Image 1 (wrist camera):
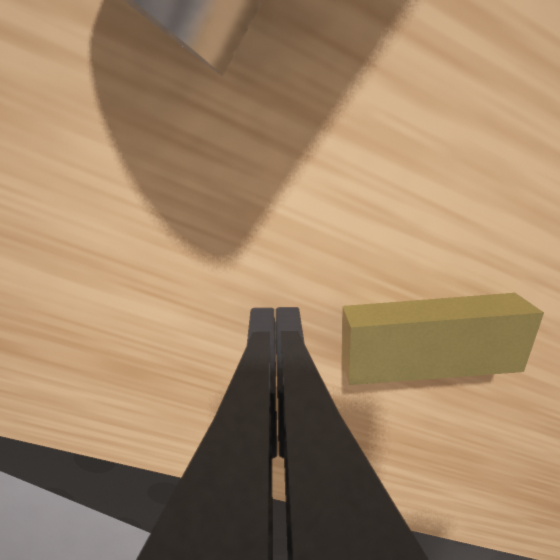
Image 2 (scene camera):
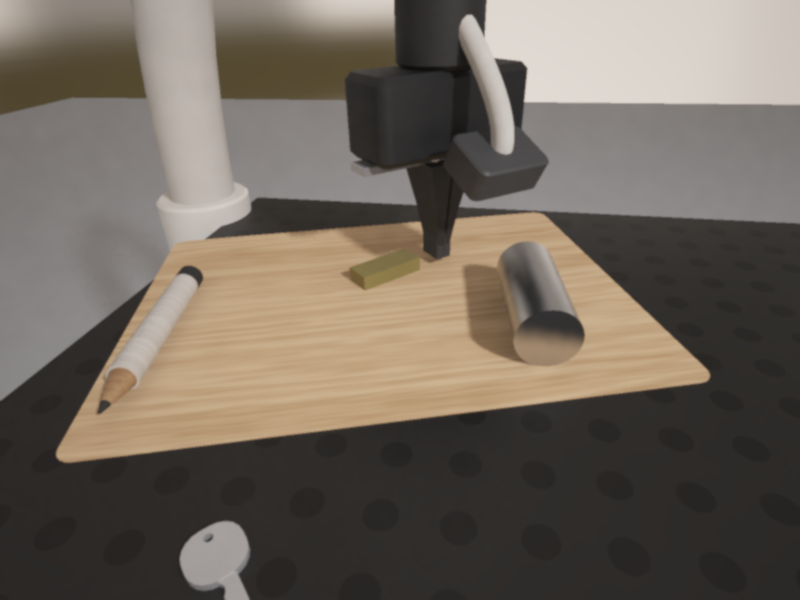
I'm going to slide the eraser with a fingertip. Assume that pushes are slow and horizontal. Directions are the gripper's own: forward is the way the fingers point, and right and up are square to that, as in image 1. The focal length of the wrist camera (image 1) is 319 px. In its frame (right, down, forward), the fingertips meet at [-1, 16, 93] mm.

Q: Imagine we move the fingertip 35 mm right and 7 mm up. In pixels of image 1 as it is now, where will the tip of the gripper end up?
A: [400, 313]

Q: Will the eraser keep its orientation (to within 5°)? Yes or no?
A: No

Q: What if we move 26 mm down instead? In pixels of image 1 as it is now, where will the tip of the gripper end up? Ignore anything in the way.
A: [276, 401]
